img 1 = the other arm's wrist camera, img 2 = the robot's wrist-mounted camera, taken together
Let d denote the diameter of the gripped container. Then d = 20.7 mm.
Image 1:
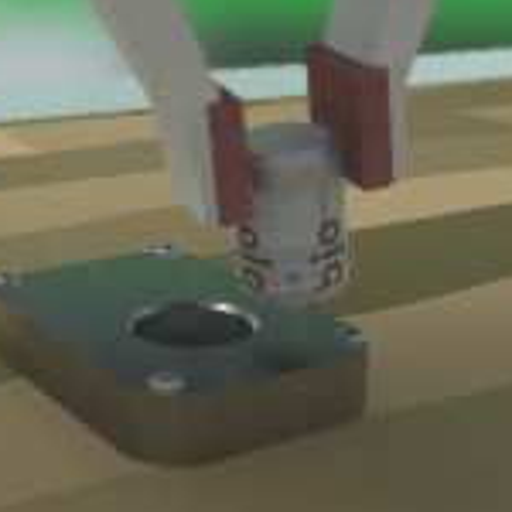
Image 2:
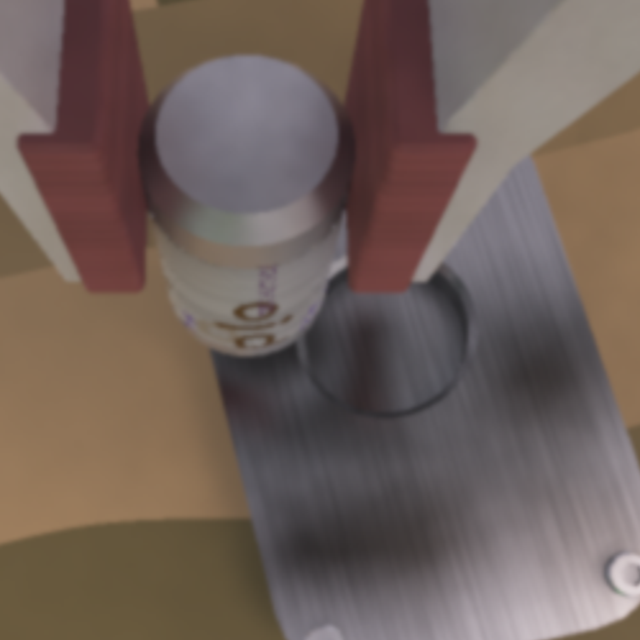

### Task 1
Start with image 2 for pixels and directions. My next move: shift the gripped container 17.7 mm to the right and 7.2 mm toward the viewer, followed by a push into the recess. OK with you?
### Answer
No. Swing the gripped container's back end 10° to the left and 5° toward the viewer, pivoting on its bottom. Then make that move, and slide it straight in.
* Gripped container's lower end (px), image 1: [294, 289]
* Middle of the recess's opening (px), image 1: [193, 323]
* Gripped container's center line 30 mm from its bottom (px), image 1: [282, 139]
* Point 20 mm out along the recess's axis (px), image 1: [193, 220]
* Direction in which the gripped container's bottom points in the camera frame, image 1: [0.11, 0.92, 0.38]
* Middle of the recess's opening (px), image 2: [385, 330]
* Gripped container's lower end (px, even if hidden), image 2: [246, 289]
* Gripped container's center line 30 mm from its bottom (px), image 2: [246, 135]
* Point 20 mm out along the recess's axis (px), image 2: [393, 273]
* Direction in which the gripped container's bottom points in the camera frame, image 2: [0.00, 0.22, 0.98]
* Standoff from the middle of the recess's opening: 6.3 mm
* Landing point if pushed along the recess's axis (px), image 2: [253, 305]
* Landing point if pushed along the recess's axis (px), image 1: [293, 321]

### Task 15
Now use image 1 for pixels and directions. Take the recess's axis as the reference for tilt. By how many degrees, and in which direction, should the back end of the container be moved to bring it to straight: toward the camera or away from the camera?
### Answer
9°, away from the camera

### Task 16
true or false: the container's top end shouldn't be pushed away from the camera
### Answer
false
